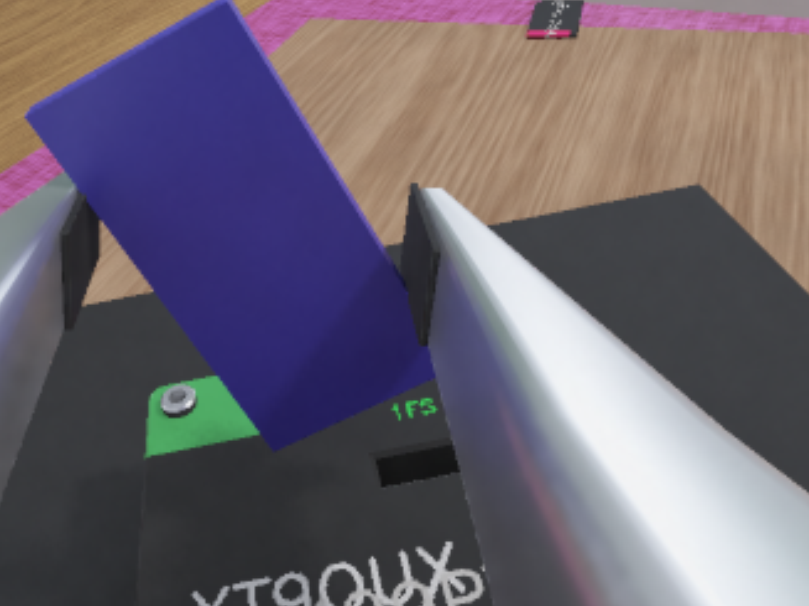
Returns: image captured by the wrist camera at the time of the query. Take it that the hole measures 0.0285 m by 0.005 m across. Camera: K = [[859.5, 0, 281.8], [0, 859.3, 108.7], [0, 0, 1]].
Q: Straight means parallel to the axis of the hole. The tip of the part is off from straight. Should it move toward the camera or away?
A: away
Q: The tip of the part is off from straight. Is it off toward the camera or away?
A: toward
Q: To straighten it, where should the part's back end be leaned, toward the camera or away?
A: It should be leaned toward the camera.
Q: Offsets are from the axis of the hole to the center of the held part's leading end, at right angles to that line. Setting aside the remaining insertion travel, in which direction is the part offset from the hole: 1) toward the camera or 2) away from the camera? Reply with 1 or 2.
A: 1
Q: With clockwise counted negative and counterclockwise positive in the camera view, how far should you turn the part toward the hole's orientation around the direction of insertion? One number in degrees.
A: +3°
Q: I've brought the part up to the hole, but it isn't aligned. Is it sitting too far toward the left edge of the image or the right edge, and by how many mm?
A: The left edge, 14.5 mm
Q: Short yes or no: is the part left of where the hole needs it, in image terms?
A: Yes
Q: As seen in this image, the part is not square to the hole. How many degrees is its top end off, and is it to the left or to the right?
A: 20 degrees, to the left
